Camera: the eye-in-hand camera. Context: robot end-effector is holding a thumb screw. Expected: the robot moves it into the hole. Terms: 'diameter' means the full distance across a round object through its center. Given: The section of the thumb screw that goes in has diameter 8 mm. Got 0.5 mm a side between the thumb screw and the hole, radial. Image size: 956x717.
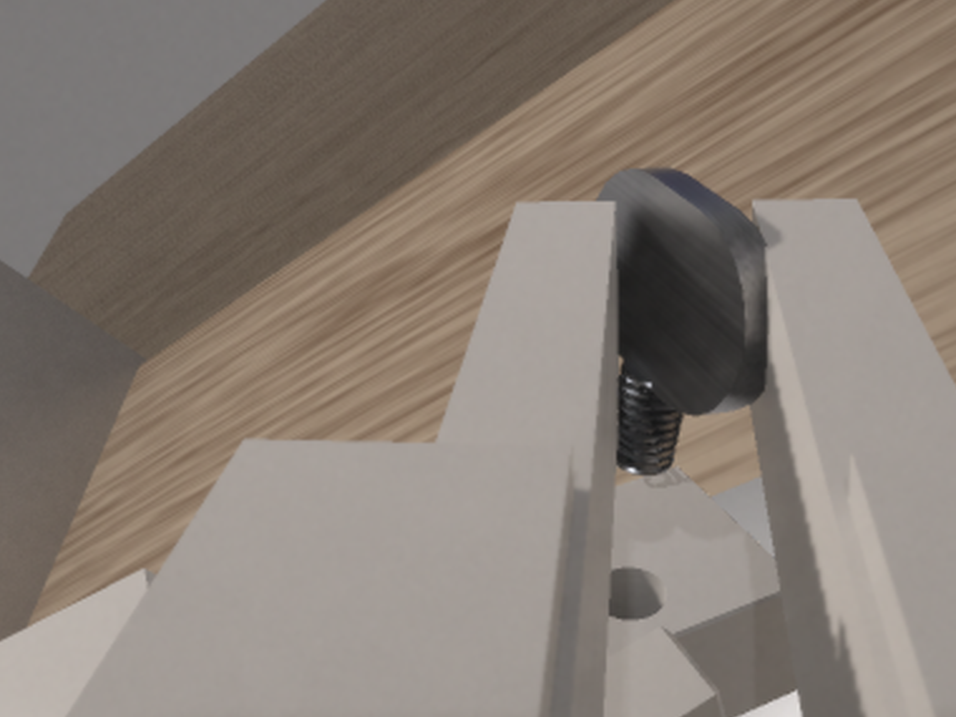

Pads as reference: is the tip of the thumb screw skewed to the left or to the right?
left
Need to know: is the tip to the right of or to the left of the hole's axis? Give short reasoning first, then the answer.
Tip at (638, 456), hole at (629, 592)
Gap along the axis ≈ 19.0 mm
Pushed straight in, it lands at (640, 593)
Its miss has a component of 11.2 px to the right
Scale that way ≈ 8.48 px/mm
Offset = 11.2 / 8.48 = 1.3 mm
=> right
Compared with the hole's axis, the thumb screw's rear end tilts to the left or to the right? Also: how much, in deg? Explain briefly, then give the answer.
Tip at (638, 456)
30 mm back along its center line: (691, 211)
If it were straight, that would be at (633, 206)
The difference has a component of 57.3 px to the right
At about 9.84 px/mm, that's 57.3 / 9.84 = 5.8 mm
Its rear end leans asin(5.8 / 30) = 11° that way, so its tip points to the left
=> 11 degrees right
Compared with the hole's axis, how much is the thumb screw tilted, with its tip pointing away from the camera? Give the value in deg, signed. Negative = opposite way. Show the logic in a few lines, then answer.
If it were straight, the thumb screw would be seen about 56° from end-on
It's seen about 56° from end-on
Its rear end leans 56 - 56 = 0°
=> 0
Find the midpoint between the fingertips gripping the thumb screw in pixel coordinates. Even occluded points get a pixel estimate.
(683, 297)
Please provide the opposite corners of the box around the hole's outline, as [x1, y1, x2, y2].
[591, 567, 667, 620]
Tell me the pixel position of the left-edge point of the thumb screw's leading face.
(604, 450)
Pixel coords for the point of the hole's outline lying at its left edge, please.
(591, 592)
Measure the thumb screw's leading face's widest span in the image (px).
69
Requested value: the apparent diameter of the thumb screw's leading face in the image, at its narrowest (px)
39
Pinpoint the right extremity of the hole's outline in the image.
(667, 593)
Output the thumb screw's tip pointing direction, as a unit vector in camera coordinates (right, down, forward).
[-0.14, 0.92, 0.36]
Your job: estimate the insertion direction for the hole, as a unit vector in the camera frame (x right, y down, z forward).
[0.05, 0.94, 0.34]
